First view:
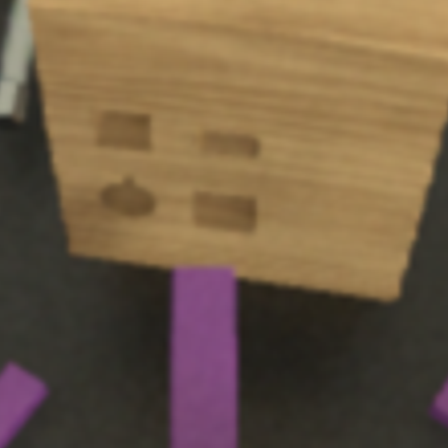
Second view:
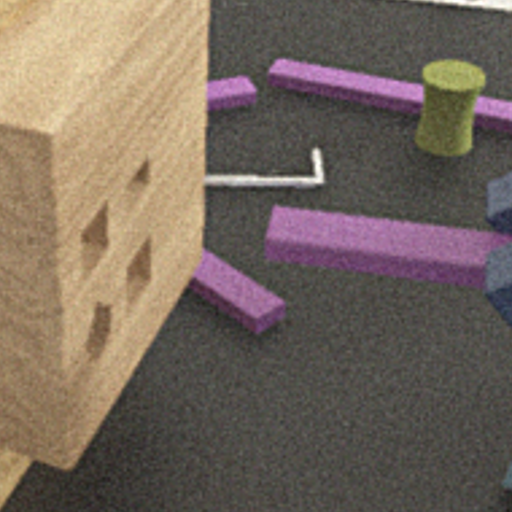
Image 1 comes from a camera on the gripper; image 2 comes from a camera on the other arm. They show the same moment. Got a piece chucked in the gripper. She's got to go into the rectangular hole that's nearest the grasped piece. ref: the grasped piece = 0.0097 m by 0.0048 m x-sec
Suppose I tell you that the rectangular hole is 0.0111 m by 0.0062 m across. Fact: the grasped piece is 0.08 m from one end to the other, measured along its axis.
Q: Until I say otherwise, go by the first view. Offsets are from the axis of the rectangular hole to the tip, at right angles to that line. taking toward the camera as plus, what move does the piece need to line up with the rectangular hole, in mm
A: +3.9 mm
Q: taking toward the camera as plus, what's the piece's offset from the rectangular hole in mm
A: -3.9 mm
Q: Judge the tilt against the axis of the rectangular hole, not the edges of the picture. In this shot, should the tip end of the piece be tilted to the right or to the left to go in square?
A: It should be tilted to the right.
